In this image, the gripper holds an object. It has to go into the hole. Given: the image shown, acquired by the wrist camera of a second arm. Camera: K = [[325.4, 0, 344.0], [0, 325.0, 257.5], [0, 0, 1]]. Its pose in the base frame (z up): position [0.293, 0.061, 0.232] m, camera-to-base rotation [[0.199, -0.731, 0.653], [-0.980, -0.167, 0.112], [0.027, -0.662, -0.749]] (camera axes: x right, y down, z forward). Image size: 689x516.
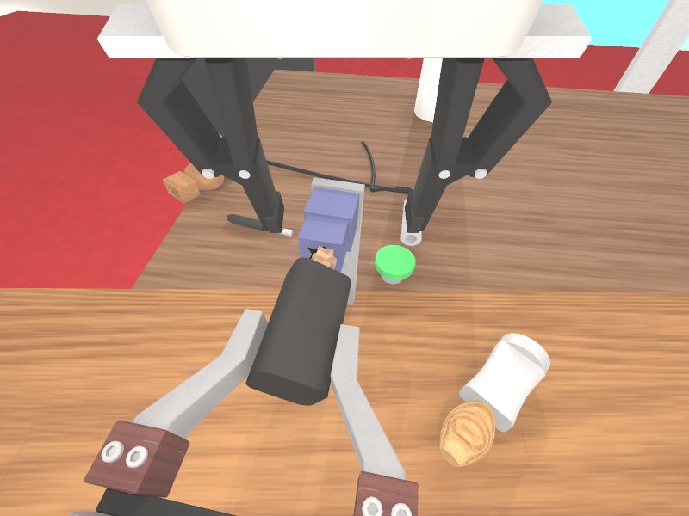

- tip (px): (325, 253)
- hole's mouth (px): (320, 255)
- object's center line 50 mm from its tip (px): (299, 342)
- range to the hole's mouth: 17.2 cm
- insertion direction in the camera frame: [0.20, -0.73, 0.65]
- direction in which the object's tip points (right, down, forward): [0.18, -0.75, 0.64]
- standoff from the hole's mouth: 2.0 mm
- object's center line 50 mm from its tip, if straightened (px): (296, 341)
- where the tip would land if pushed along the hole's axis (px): (326, 251)
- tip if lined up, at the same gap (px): (319, 258)

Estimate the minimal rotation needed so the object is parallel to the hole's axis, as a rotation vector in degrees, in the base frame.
[0, 1, -1]

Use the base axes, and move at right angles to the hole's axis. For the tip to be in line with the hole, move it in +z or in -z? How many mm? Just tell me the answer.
-z, 4.3 mm

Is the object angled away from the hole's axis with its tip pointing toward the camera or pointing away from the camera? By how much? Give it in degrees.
toward, 1 deg

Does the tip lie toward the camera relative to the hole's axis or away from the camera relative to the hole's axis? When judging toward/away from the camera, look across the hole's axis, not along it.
toward

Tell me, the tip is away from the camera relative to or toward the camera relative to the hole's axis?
toward

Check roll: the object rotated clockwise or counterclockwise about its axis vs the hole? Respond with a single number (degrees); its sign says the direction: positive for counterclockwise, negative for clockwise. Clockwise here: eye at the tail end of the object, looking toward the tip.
-26

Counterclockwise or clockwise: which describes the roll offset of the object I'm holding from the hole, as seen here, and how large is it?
Clockwise, 26°.

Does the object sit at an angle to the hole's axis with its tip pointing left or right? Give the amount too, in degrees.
left, 1 deg

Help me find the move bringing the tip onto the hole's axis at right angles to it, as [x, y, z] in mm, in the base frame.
[0.0, 3.4, -4.3]
